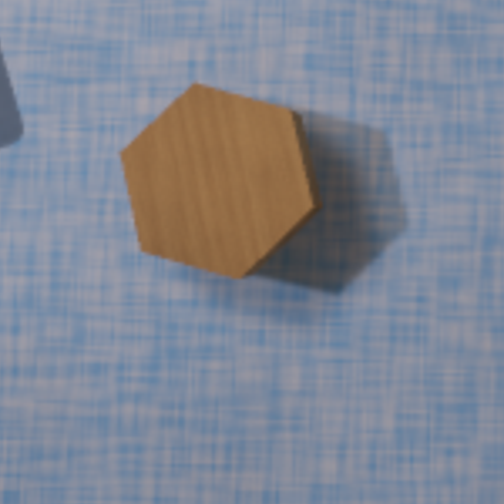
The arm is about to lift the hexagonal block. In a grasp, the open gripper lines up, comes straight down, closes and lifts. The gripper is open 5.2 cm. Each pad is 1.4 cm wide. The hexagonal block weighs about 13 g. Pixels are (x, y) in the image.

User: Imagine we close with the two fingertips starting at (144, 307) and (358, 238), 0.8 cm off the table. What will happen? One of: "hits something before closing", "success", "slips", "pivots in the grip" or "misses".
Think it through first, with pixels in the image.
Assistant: Way in: clear.
The fingers overlap it by 0.7 cm from their tips.
They meet a corner or a slope.
That's too steep for friction to hold.
Answer: slips
